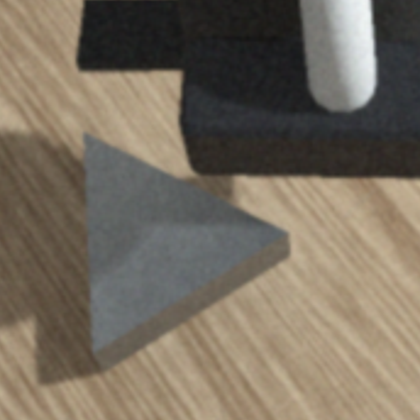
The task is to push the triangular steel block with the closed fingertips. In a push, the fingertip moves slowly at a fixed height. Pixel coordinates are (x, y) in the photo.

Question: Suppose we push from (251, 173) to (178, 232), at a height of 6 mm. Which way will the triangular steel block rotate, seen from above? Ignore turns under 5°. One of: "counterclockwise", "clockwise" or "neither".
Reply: neither
